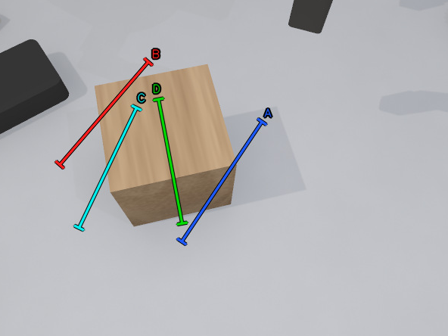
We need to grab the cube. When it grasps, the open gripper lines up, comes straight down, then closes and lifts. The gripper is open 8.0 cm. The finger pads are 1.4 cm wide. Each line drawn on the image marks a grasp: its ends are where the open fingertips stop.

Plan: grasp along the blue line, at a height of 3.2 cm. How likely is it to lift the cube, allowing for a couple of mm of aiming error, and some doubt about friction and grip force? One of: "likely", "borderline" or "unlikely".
unlikely
